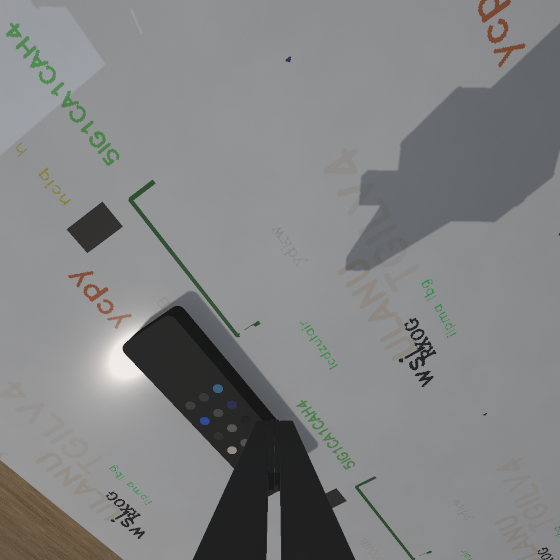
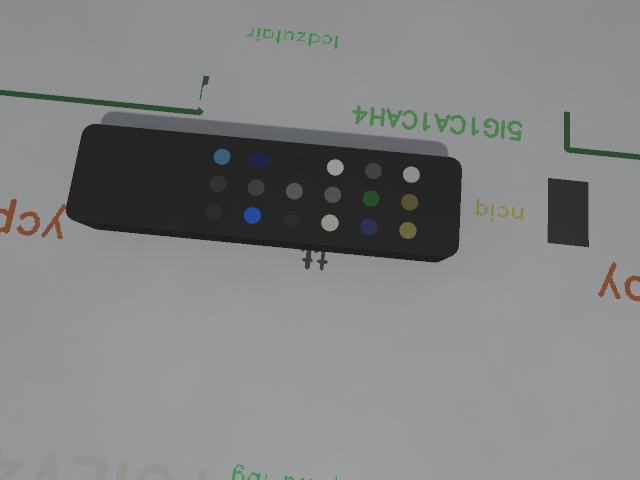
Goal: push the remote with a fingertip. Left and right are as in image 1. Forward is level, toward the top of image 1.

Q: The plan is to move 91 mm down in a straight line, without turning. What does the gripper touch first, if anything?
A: The table
